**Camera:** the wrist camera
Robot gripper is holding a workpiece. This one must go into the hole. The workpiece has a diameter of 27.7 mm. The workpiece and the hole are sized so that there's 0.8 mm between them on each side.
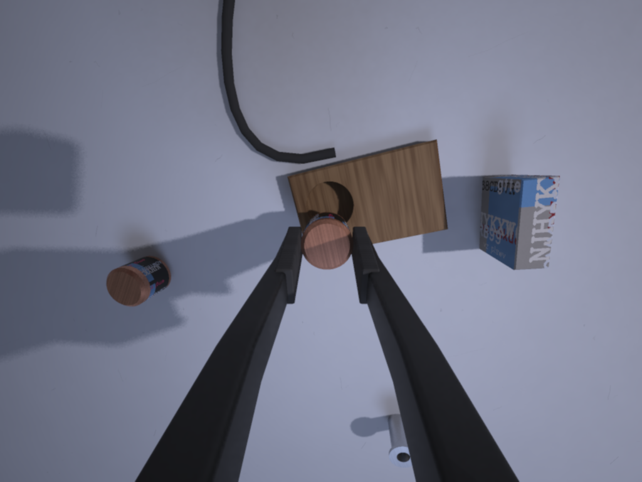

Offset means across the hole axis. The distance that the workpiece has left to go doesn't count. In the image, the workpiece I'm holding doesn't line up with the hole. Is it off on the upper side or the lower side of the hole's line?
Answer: lower
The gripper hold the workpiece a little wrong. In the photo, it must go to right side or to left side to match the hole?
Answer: Right side
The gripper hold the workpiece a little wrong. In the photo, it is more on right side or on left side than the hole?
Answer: Left side
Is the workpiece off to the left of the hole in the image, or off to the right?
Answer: It's off to the left.
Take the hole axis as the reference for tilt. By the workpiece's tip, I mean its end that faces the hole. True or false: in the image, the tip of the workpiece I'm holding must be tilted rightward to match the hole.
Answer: True
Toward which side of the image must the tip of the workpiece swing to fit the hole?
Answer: Right
